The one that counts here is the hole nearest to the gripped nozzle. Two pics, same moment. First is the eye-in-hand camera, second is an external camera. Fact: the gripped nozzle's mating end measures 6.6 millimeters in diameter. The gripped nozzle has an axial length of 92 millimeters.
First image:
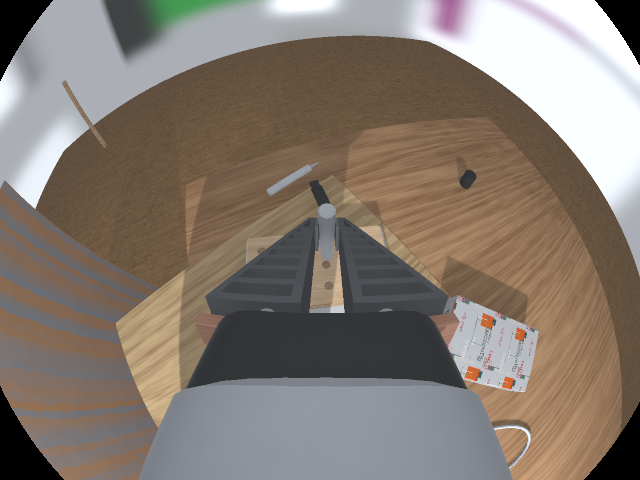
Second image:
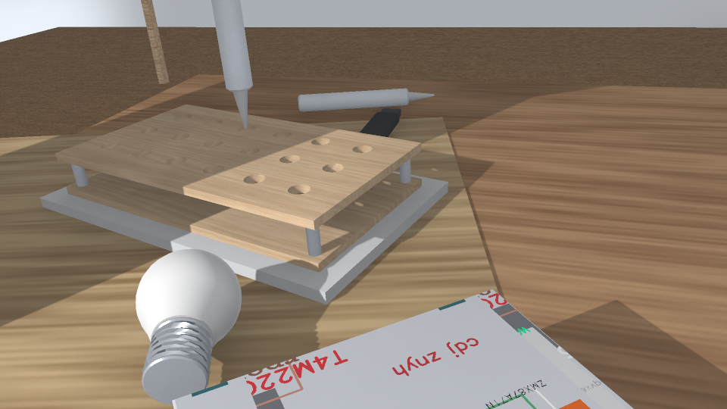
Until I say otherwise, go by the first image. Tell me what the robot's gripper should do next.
Move the gripped nozzle 1 mm away from the camera. Then slide it straight in.
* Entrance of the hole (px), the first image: (326,264)
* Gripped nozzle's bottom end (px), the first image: (326,261)
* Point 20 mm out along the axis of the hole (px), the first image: (326,257)
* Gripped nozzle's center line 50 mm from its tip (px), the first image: (326,239)
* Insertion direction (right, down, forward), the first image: [0.01, 0.47, 0.88]
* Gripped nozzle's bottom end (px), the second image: (246,127)
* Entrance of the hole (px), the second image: (250,150)
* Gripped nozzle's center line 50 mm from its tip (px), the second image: (227,9)
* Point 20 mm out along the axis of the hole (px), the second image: (243,108)
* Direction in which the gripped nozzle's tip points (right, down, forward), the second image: [0.06, 0.89, 0.46]
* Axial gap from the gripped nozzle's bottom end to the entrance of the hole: 11 mm
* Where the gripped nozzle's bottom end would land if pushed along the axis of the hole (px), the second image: (249,151)
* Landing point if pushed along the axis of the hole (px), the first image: (326,265)
